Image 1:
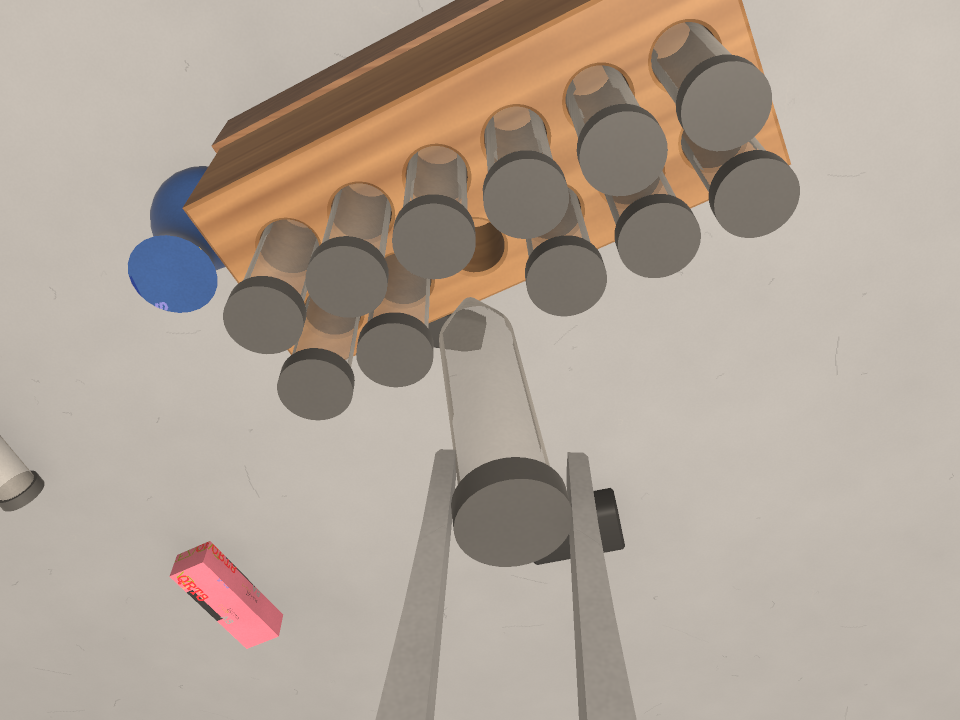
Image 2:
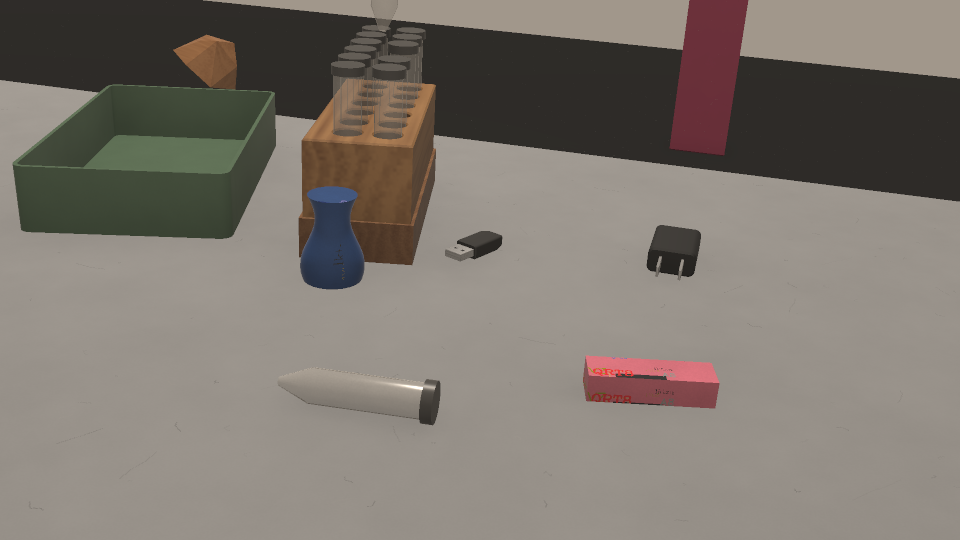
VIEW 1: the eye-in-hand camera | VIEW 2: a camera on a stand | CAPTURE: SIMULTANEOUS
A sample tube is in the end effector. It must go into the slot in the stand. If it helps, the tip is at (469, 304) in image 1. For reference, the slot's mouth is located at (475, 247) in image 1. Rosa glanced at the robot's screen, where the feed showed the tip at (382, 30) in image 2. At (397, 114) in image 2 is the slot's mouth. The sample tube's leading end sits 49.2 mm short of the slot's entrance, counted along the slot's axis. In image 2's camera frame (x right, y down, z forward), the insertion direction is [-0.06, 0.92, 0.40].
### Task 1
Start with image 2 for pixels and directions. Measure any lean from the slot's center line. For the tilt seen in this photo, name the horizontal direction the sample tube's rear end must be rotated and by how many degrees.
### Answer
Left, 2°
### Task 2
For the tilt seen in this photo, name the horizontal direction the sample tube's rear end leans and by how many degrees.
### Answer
Right, 2°
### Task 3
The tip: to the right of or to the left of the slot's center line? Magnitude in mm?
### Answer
Left, 9.9 mm
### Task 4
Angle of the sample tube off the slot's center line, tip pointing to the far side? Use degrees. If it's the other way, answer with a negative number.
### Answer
-4
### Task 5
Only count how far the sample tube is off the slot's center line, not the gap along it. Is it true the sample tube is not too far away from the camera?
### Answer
No
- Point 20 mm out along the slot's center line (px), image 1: (476, 282)
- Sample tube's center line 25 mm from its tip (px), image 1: (482, 367)
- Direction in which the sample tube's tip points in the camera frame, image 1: [-0.11, -0.55, 0.83]
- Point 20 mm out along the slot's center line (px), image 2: (398, 81)
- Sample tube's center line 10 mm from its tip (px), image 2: (383, 13)
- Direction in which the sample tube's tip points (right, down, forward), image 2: [-0.09, 0.94, 0.32]
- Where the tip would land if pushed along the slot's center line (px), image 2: (381, 112)
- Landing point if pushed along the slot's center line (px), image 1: (466, 213)
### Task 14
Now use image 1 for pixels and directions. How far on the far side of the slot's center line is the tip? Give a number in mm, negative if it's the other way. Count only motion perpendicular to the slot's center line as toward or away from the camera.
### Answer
-10.4
